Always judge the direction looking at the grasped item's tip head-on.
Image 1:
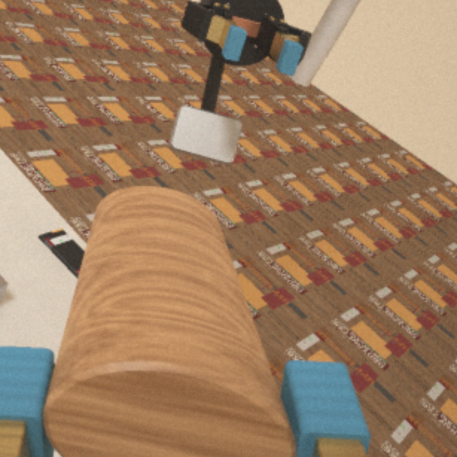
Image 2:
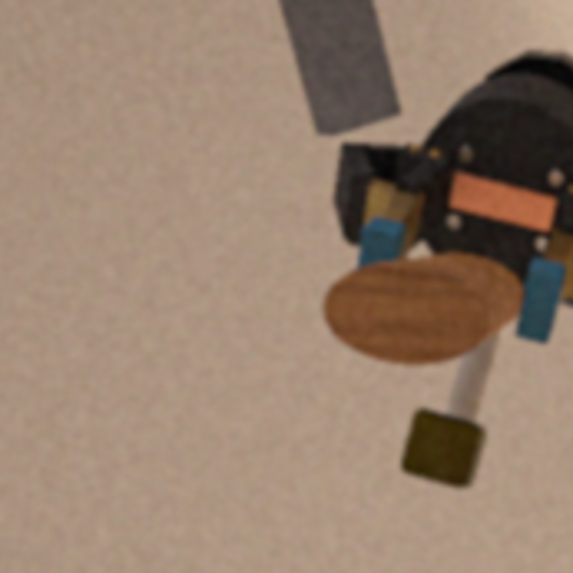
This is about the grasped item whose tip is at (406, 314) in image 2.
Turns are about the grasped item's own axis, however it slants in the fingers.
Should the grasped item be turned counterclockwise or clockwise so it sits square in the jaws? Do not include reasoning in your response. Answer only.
Clockwise
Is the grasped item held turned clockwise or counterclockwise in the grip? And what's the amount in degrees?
Counterclockwise, 9°
